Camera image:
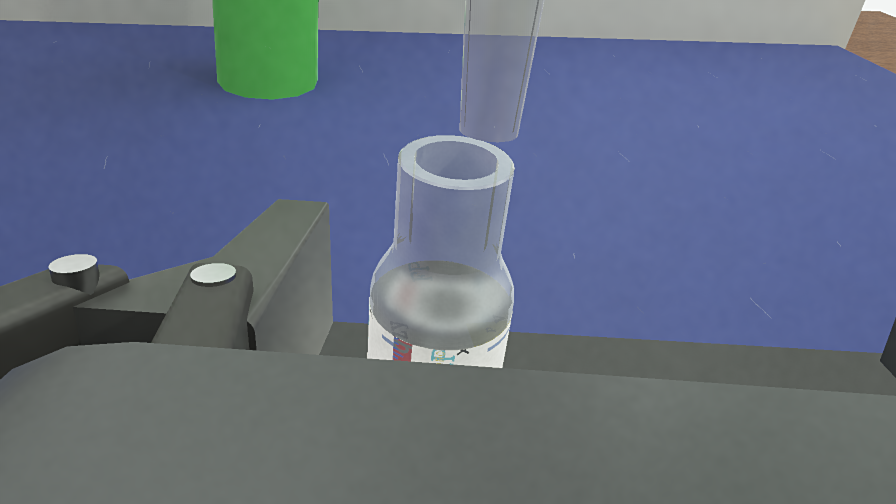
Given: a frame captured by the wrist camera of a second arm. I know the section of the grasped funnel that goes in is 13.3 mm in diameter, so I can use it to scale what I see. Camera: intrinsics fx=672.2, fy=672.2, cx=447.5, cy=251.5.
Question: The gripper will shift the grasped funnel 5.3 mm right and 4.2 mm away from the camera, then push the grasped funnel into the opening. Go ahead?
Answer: Not yet. That move goes the wrong way. Tilt the grasped funnel's back end 5° towards the camera, pivoting on its tip. Move the grasped funnel 5.3 mm left and 4.2 mm away from the camera. Then guide it straight in.
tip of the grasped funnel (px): (488, 131)
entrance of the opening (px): (456, 159)
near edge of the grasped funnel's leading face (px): (488, 141)
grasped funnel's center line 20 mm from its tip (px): (502, 16)
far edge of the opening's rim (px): (459, 141)
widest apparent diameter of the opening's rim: 85 px
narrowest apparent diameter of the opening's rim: 38 px
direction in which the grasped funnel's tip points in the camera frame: [-0.09, 0.87, 0.48]
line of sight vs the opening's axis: 64°
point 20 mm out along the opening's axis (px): (467, 56)
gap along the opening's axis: 8.3 mm
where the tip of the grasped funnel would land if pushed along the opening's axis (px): (483, 172)
